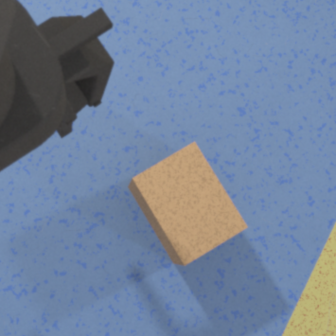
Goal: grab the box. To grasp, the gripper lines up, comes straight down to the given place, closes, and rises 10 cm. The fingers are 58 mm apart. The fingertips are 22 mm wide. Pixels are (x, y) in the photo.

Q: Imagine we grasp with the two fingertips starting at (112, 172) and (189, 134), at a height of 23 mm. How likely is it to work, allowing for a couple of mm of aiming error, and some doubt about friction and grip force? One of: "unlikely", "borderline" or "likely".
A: borderline
